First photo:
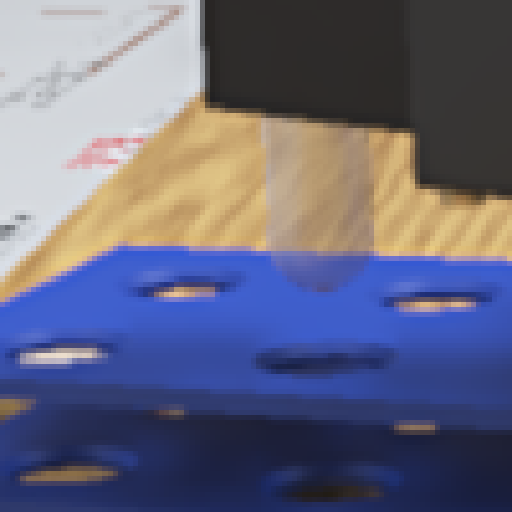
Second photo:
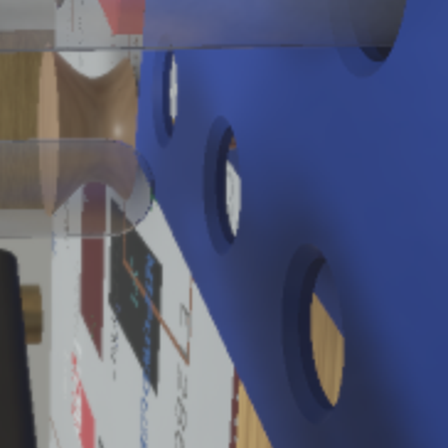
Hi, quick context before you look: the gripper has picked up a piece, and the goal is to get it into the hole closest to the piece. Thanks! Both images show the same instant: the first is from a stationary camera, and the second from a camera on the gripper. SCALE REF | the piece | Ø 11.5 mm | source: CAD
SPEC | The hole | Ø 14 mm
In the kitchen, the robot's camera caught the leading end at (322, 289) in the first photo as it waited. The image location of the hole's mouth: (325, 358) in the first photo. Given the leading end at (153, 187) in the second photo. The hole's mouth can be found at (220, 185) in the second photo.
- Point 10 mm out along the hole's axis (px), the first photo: (322, 271)
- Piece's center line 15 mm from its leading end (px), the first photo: (317, 157)
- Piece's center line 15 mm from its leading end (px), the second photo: (25, 189)
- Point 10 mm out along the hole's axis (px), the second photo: (135, 187)
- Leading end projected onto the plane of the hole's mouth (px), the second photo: (220, 186)
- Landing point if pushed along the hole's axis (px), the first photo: (325, 358)

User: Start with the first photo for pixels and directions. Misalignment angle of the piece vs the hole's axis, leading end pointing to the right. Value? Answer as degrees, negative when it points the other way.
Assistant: 0
